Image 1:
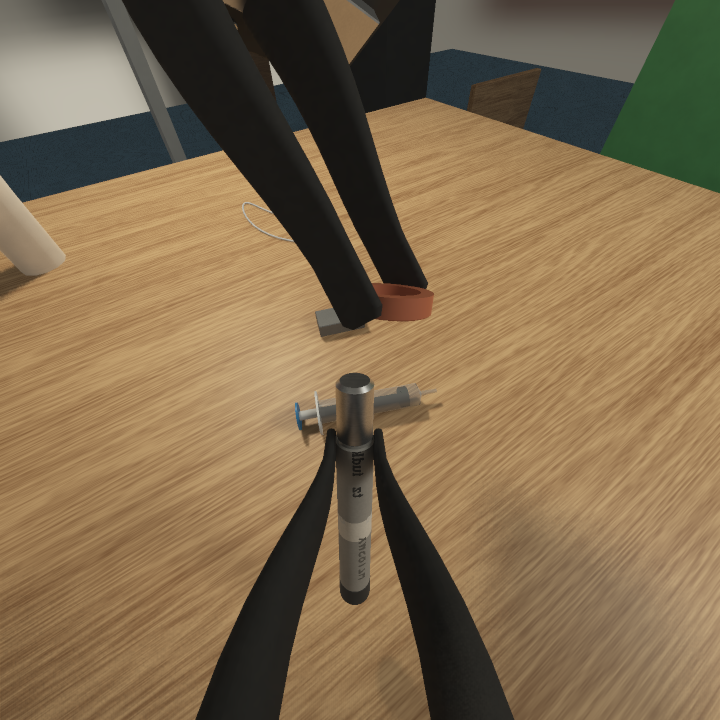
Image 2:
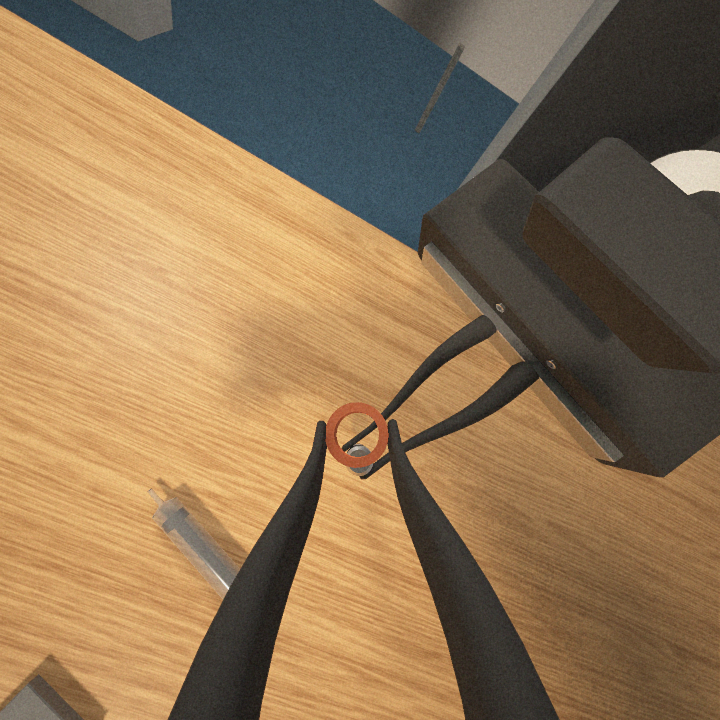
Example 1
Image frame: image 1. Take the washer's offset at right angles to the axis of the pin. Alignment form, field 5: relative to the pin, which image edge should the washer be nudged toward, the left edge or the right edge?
Left edge

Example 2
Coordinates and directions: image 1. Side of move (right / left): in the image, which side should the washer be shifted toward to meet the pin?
Left

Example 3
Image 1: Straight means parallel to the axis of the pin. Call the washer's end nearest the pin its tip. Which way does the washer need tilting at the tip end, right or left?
Right

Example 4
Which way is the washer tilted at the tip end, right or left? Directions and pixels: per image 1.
Left

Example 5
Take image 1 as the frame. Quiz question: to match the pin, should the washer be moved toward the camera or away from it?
Away from it

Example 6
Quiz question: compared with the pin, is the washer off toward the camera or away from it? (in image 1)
Toward it

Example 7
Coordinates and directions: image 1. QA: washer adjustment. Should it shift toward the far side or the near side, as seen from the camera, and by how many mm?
Far side, 5.4 mm

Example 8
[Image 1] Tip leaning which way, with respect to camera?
Toward the camera.

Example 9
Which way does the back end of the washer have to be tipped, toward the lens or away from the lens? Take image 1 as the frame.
Toward the lens

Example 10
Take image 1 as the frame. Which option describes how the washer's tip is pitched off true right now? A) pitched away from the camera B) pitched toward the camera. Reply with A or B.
B
